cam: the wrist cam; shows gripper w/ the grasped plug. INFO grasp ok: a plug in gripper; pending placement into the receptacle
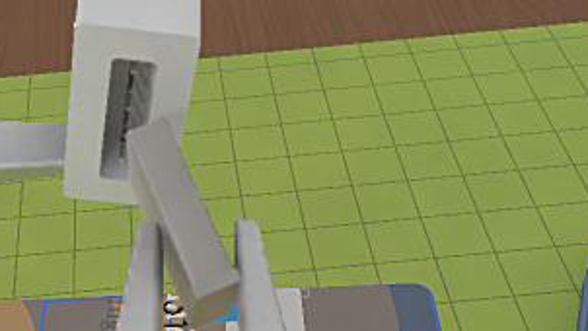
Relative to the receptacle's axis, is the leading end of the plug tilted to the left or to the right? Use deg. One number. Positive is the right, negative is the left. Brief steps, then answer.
Leading end at (146, 153)
20 mm back along its center line: (194, 262)
If it were straight, that would be at (140, 247)
The difference has a component of 55.9 px to the right
At about 6.37 px/mm, that's 55.9 / 6.37 = 8.8 mm
Its tail end leans asin(8.8 / 20) = 26° that way, so its leading end points to the left
=> -26

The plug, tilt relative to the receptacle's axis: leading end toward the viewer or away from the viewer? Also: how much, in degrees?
24 deg toward

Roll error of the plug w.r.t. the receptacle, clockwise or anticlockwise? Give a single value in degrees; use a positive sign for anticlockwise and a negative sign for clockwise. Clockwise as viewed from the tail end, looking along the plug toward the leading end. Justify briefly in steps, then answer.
Across its leading end, its midline runs from (127, 160) to (165, 145)
Matched to the receptacle, that would run from (127, 159) to (164, 147)
So it's rolled about 12° anticlockwise
=> 12

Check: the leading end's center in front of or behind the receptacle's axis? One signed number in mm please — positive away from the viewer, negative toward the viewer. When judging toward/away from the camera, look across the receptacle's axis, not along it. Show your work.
Leading end at (146, 153), receptacle at (126, 123)
Gap along the axis ≈ 8.9 mm
Pushed straight in, it lands at (148, 115)
Its miss has a component of 9.5 px toward the viewer
Scale that way ≈ 4.21 px/mm
Offset = 9.5 / 4.21 = 2.3 mm
=> -2.3
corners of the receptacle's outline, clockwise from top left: (111, 57), (157, 62), (138, 182), (98, 178)
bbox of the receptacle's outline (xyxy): [98, 57, 157, 182]
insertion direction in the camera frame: [0.02, -0.76, 0.65]
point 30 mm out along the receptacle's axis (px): (115, 260)
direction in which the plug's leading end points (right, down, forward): [-0.39, -0.89, 0.22]
